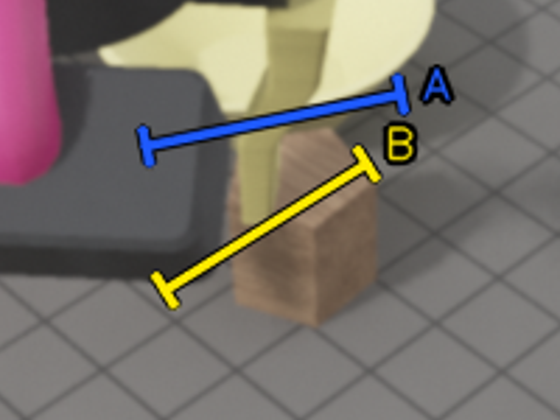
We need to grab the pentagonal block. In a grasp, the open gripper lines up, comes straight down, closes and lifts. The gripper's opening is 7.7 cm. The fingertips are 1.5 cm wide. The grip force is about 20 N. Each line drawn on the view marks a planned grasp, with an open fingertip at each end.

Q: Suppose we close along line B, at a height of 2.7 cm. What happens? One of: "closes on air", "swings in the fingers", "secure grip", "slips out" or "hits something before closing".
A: secure grip
